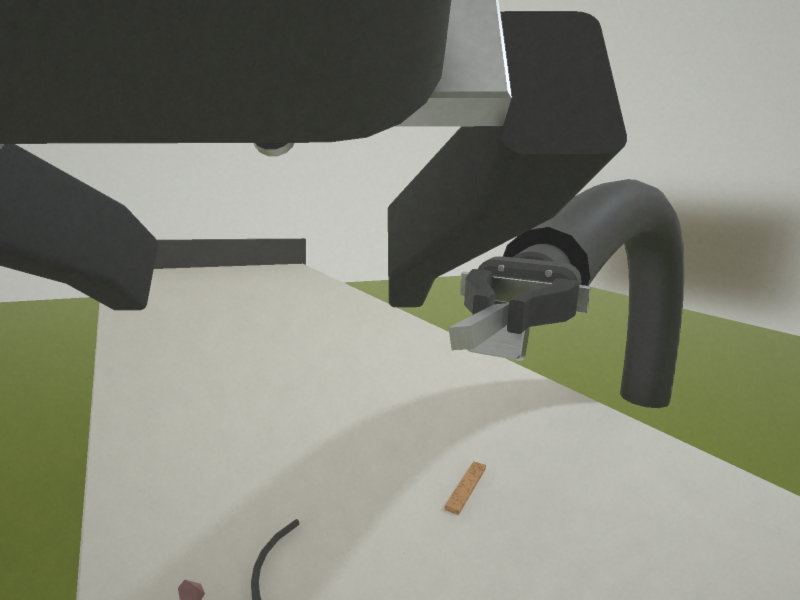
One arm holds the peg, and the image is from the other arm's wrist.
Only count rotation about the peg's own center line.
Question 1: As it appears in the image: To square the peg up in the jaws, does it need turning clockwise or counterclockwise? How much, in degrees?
Clockwise, 14 degrees

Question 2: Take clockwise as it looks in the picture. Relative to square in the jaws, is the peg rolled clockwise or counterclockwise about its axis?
Counterclockwise

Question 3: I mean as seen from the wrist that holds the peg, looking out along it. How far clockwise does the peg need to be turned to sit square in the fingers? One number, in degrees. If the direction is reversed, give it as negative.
-14
